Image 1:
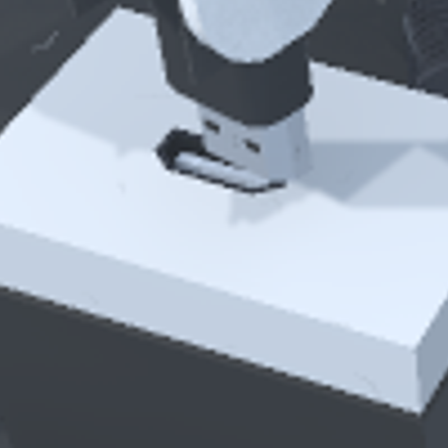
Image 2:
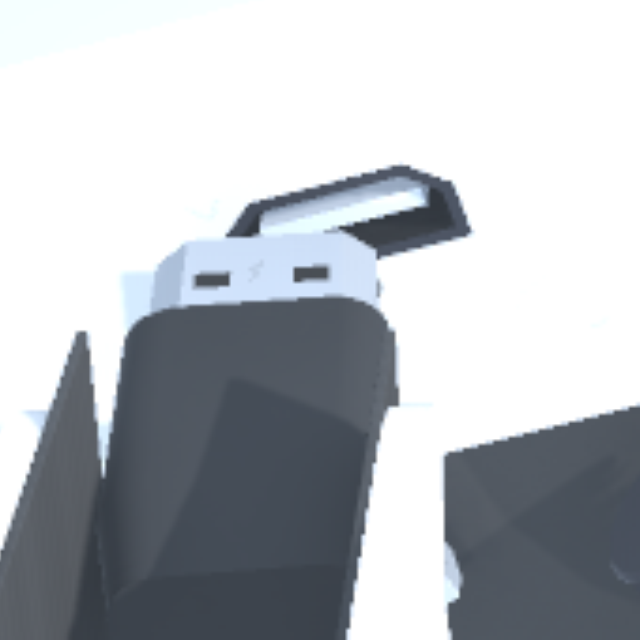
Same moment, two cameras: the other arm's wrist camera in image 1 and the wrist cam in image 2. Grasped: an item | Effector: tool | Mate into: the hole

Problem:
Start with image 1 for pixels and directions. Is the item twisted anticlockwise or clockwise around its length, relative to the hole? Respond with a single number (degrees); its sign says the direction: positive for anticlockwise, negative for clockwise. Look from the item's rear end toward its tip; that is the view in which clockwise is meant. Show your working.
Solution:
Across its tip, its midline runs from (237, 167) to (267, 148)
Matched to the hole, that would run from (242, 169) to (262, 146)
So it's rolled about 16° clockwise
Final answer: -16

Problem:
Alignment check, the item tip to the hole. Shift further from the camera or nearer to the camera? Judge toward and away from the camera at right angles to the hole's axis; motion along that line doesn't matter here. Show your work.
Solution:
Image 1: tip at (252, 157), hole at (222, 163)
Image 2: tip at (267, 260), hole at (341, 224)
Let g be the gap along the axis, d the offset away from image 1's camera, and s the offset to the right in image 1
s ≈ 3.3 mm
In image 1 it looks 0.1 mm out along the axis: 0.74 g + 0.67 d - 0.01 s = 0.1
In image 2 it looks -4.2 mm across the axis (right is positive): 0.89 d - 0.46 s = -4.2
Solving: g = 2.9 mm, d = -3.0 mm
Final answer: Further

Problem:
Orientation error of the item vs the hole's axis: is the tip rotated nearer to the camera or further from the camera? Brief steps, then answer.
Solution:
If it were straight, the item would be seen about 48° from end-on
It's seen about 54° from end-on
Its rear end leans 54 - 48 = 6° further from the camera, so its tip points nearer to the camera
Final answer: Nearer
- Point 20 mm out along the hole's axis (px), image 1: (197, 23)
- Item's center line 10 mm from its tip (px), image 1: (239, 83)
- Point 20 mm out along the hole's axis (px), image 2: (301, 429)
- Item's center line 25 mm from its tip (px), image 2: (245, 558)
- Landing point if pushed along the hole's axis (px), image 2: (273, 233)
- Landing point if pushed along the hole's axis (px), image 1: (255, 177)

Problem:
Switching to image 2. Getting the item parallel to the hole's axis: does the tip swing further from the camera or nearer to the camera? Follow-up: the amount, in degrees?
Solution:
Further, 2°

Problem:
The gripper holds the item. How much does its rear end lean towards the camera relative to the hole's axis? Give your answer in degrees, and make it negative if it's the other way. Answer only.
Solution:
-2
